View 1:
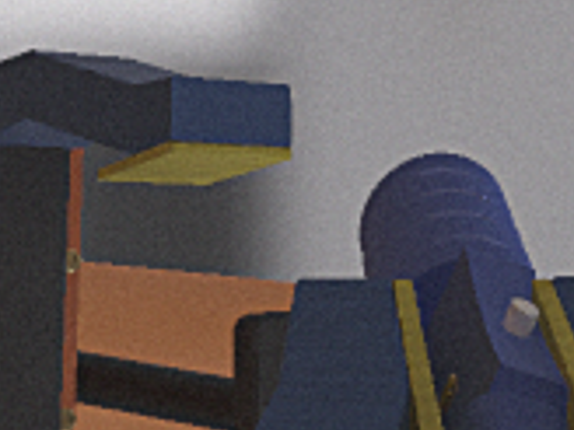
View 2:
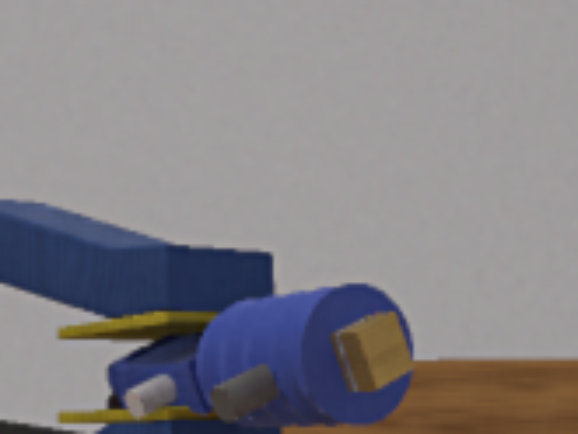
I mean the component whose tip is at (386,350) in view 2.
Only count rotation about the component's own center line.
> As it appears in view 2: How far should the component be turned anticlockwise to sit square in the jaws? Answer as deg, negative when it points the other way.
-21
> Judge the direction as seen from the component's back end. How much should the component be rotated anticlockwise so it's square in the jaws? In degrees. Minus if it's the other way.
21
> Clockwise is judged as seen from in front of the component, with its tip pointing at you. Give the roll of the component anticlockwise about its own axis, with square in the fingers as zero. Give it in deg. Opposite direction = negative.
21
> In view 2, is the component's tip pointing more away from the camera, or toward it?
toward
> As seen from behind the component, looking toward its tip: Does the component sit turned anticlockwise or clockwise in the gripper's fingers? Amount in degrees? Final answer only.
clockwise, 21 degrees
